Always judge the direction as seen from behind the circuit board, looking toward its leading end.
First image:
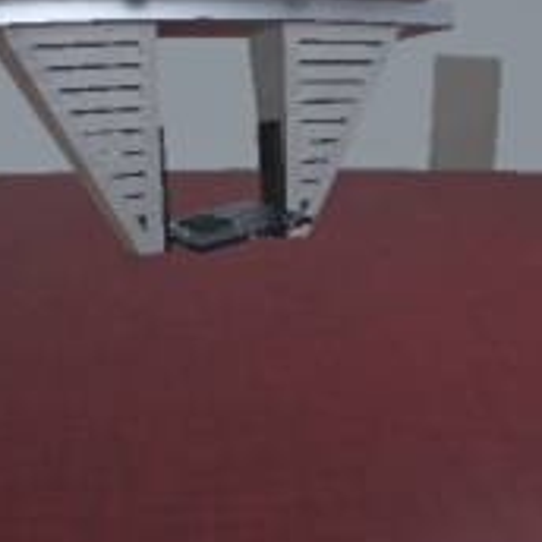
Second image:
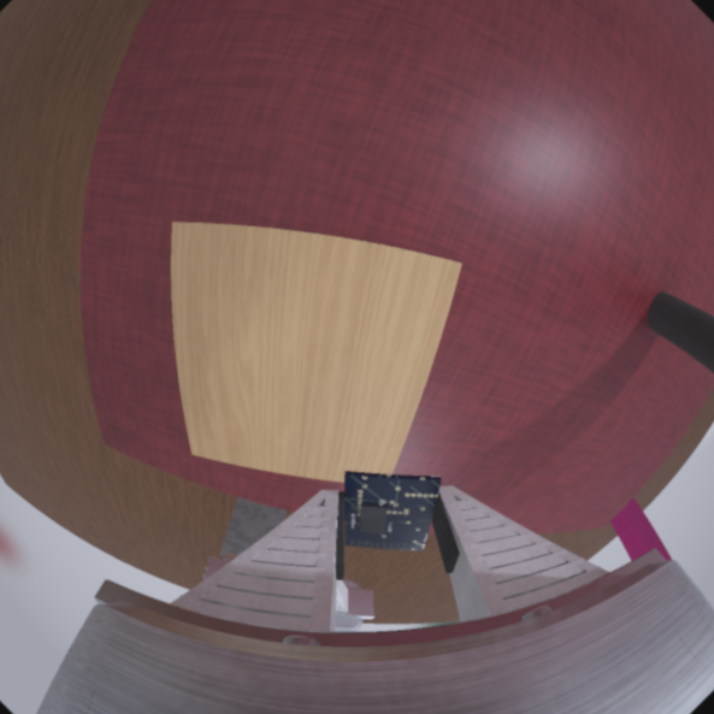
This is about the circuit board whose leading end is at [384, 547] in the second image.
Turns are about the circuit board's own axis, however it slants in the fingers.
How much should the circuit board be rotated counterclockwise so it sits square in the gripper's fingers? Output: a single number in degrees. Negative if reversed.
8
